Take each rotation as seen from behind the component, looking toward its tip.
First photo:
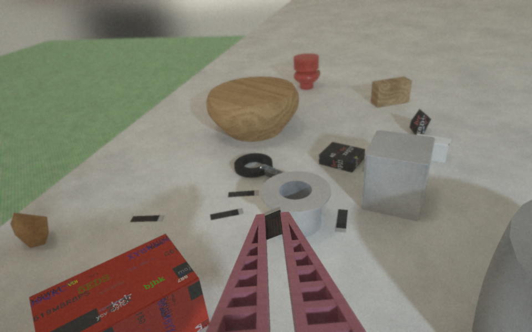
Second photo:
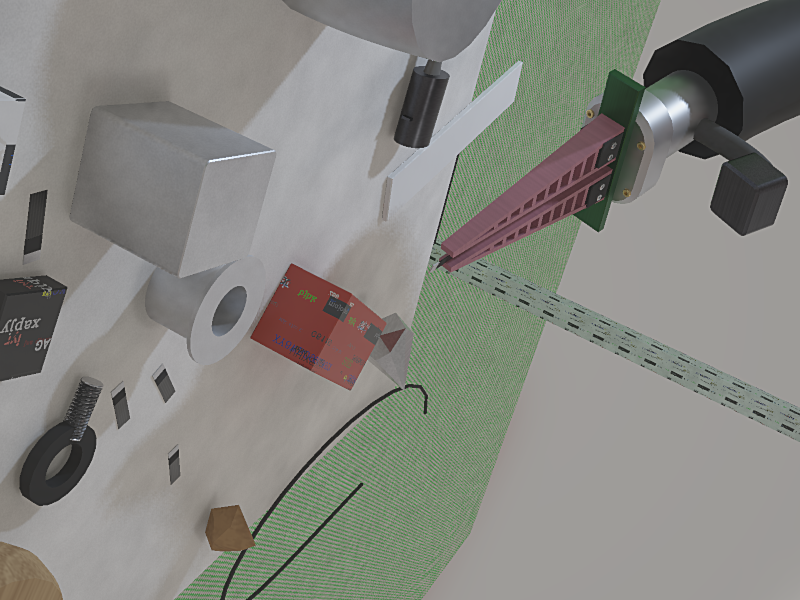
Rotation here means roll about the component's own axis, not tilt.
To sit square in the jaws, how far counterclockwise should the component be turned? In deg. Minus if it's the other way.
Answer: -18
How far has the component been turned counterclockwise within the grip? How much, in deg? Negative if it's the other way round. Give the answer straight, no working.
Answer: 18
